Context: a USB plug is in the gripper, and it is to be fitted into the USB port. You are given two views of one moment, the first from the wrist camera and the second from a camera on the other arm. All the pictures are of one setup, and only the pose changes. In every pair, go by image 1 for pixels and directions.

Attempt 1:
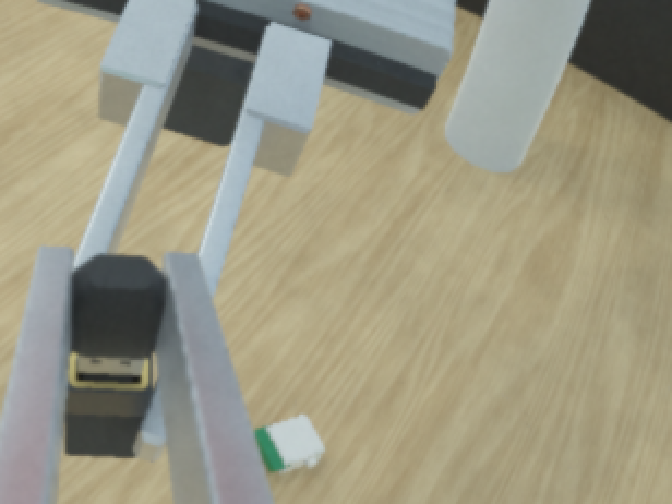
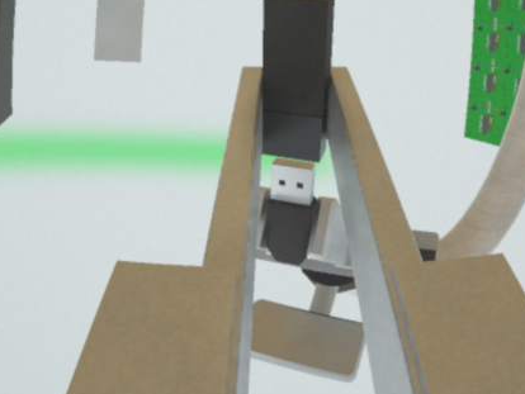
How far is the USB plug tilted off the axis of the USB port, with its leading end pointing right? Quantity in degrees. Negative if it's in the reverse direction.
0
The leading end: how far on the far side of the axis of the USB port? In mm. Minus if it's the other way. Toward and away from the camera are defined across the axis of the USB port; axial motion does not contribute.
0.0
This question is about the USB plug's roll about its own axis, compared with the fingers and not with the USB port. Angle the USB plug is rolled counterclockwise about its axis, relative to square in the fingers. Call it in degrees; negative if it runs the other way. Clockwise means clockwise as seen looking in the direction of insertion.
0
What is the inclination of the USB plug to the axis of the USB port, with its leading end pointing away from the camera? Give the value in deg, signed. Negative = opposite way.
0

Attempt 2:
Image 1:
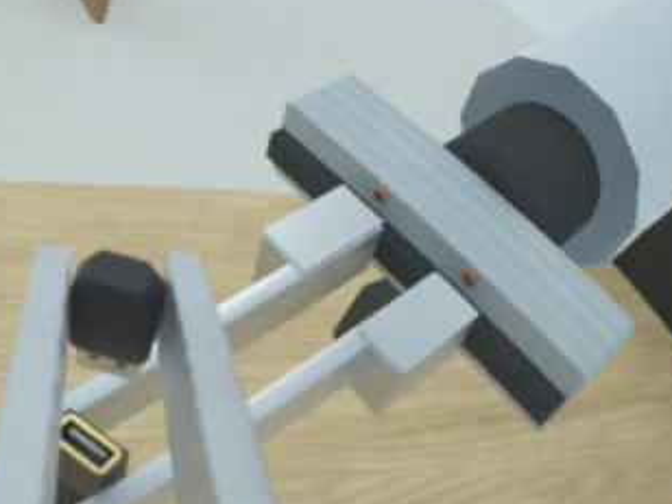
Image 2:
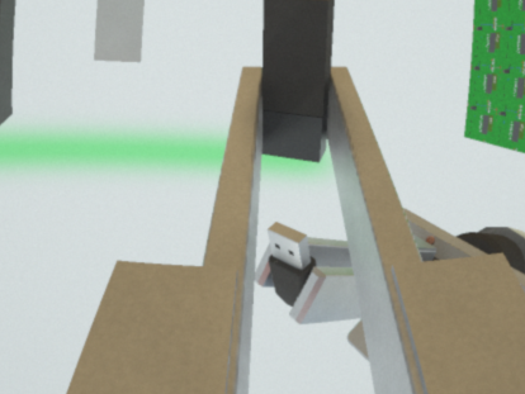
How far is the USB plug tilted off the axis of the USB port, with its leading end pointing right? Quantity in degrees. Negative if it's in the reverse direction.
0
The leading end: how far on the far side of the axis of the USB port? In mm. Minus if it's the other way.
4.2
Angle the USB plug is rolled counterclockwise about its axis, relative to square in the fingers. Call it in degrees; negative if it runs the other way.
-15
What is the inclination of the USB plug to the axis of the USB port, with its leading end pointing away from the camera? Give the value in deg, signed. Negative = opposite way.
12

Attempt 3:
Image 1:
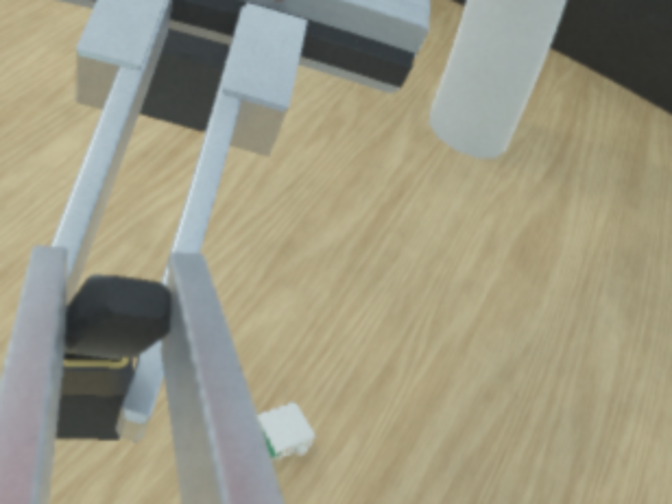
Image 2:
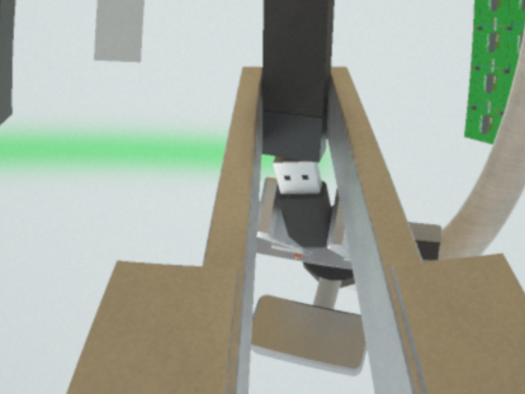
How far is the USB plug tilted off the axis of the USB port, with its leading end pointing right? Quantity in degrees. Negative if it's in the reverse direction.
-11
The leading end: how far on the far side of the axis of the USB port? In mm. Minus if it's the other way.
0.1
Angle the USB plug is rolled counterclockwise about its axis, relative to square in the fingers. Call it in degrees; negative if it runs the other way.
-2
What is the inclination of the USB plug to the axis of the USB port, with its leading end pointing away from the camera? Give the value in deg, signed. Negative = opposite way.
12

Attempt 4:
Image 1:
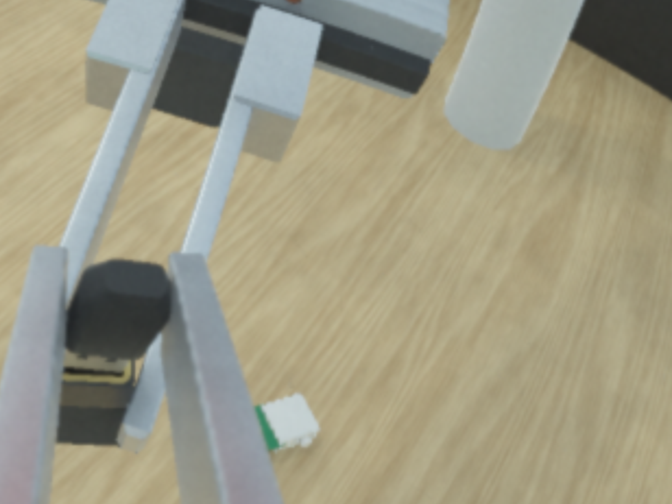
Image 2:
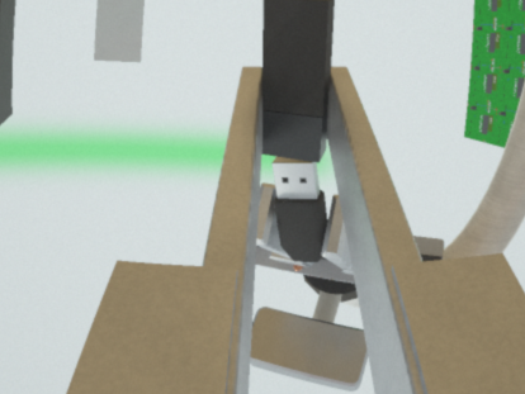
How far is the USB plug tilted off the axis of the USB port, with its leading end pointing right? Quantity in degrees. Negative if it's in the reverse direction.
-10
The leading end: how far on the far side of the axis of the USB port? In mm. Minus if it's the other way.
0.1
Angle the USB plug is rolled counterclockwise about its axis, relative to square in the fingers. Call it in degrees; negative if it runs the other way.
0
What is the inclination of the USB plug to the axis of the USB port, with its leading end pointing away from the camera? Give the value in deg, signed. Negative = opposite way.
0

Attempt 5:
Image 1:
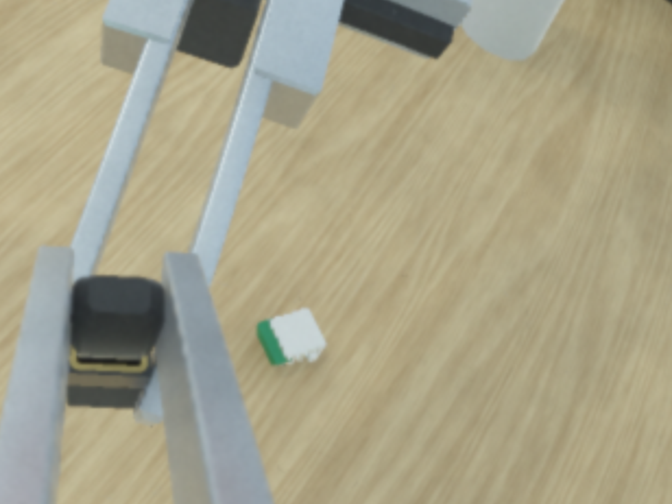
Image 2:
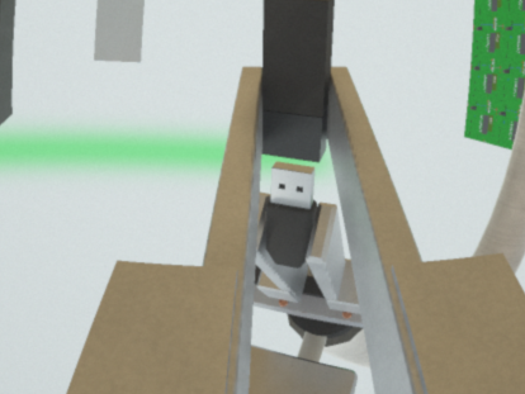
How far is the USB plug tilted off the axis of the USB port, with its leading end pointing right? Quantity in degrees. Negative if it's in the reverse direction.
0
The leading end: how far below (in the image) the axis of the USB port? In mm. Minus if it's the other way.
0.0
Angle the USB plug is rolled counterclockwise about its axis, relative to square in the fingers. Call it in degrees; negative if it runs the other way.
0
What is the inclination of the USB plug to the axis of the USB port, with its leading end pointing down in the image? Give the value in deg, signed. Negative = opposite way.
0
